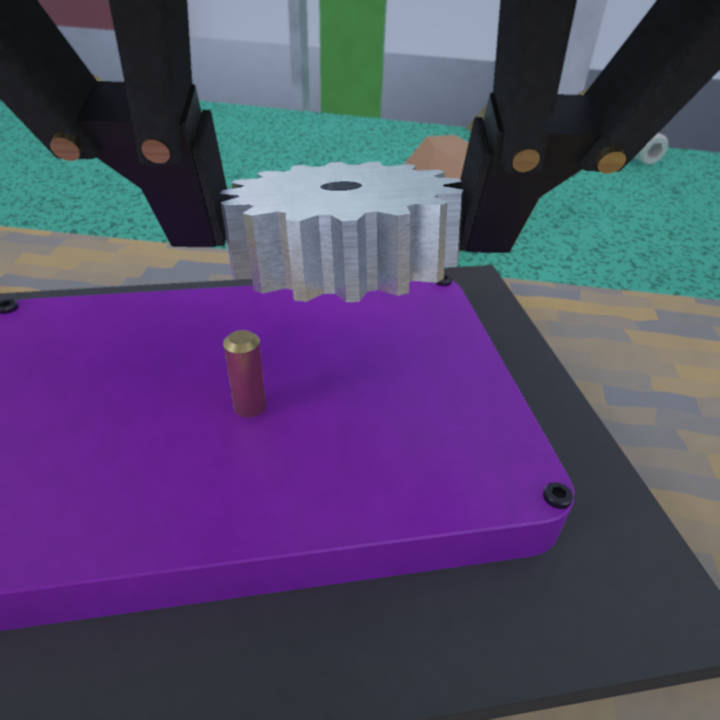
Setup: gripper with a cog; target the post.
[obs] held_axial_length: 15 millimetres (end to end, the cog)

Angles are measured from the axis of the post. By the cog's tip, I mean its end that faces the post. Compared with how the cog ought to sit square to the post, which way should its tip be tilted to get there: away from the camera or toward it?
Away from the camera

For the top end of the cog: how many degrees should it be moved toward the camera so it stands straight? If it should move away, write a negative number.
+9°

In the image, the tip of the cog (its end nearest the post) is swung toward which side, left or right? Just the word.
right

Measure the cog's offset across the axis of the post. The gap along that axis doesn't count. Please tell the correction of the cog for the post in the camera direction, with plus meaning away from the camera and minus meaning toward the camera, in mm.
-6 mm

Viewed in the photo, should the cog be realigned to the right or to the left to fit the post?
Left
